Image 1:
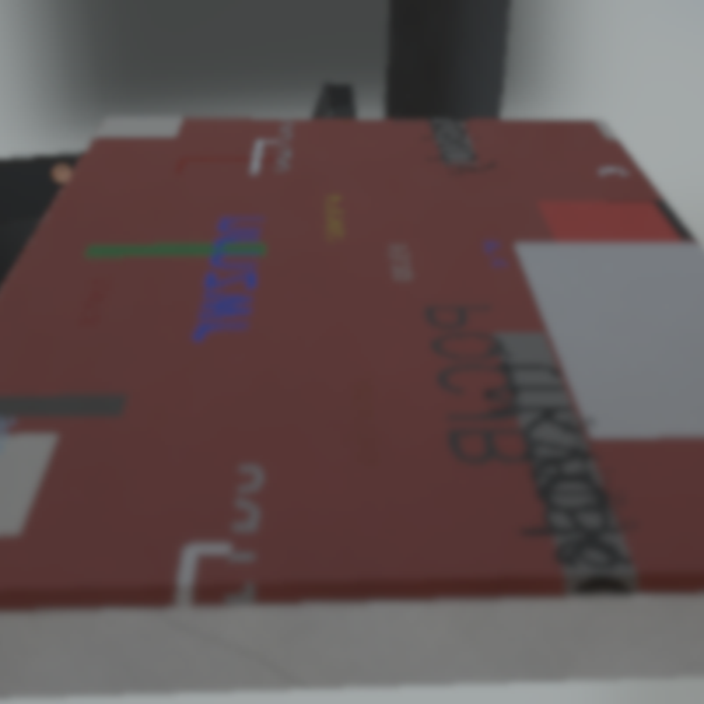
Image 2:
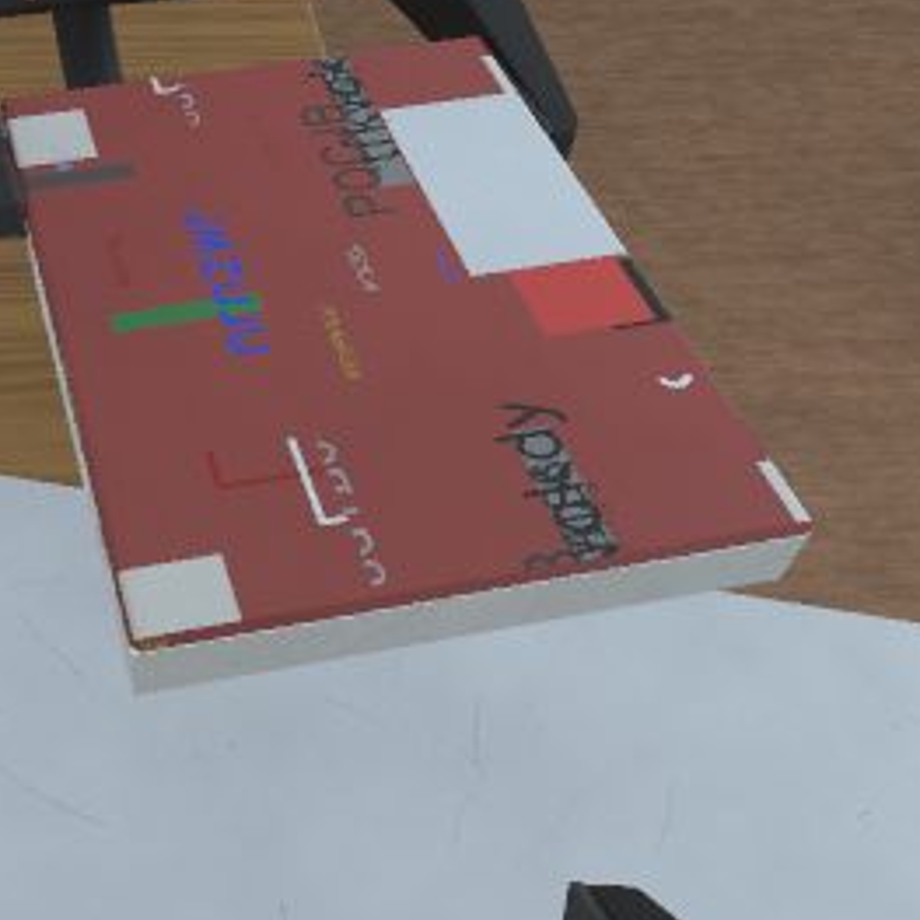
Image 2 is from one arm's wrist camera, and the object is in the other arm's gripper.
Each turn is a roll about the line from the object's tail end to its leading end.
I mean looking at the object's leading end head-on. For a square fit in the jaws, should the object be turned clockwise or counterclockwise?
clockwise
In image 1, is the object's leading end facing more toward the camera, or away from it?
away
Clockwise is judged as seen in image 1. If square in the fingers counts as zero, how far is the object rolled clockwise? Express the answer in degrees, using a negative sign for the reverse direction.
2
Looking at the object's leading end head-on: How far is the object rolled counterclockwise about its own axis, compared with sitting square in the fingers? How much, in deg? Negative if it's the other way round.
2
